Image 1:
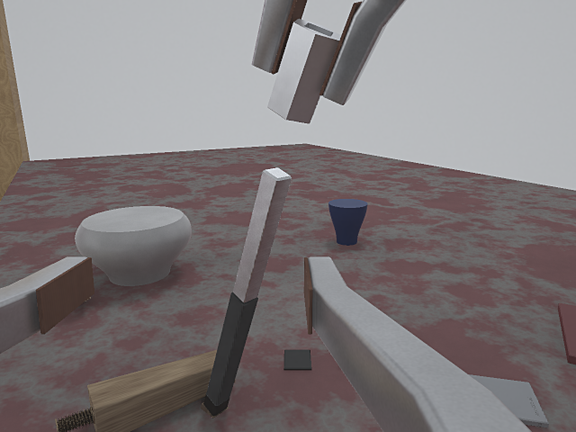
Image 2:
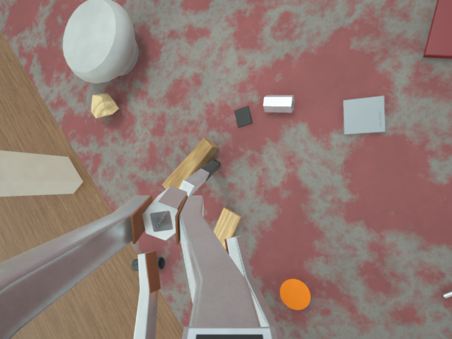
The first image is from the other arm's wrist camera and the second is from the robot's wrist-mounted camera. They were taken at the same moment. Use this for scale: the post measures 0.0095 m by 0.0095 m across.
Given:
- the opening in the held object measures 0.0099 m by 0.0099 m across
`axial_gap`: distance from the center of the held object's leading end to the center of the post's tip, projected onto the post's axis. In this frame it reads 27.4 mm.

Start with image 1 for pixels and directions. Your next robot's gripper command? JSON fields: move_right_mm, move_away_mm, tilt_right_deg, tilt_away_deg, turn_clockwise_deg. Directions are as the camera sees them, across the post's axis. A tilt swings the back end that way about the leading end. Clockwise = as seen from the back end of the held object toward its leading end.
{"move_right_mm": 1.3, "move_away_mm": 1.8, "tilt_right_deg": -4, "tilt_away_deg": 5, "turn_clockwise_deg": 35}
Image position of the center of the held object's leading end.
(290, 111)
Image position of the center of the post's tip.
(277, 172)
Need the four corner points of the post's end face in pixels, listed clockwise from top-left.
(264, 169), (278, 167), (290, 175), (277, 178)
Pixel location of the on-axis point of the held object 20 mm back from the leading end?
(307, 62)
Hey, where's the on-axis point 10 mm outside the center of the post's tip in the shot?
(283, 151)
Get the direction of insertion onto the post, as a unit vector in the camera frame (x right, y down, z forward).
[-0.25, 0.84, 0.48]
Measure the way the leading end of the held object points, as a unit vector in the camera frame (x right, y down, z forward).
[-0.31, 0.78, 0.55]
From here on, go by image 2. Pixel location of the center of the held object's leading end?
(174, 201)
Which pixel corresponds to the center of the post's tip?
(186, 189)
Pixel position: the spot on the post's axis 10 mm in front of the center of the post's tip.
(182, 192)
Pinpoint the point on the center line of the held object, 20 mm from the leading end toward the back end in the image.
(166, 212)
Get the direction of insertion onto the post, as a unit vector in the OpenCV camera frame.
[0.09, -0.13, 0.99]
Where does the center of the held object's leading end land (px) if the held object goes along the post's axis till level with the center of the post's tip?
(184, 192)
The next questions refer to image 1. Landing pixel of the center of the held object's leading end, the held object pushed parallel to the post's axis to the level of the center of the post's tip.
(274, 173)
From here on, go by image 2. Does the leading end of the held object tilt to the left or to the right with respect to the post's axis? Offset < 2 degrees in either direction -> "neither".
Left
